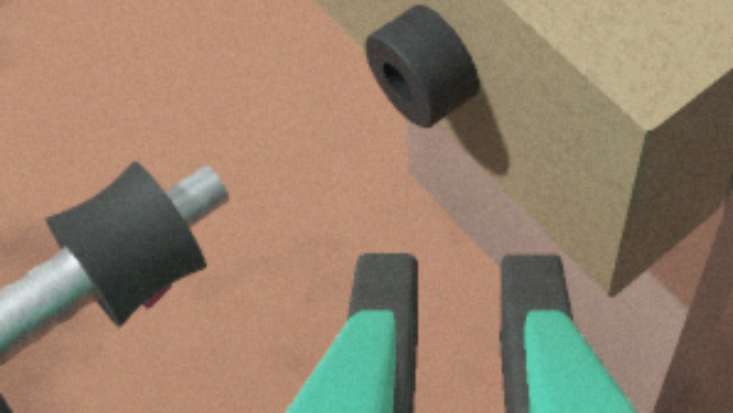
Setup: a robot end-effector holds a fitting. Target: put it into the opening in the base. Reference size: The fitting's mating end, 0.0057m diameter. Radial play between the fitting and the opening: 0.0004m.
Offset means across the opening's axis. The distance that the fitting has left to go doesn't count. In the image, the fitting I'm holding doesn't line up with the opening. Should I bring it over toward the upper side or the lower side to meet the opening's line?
lower

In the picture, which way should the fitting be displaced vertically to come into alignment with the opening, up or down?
Down
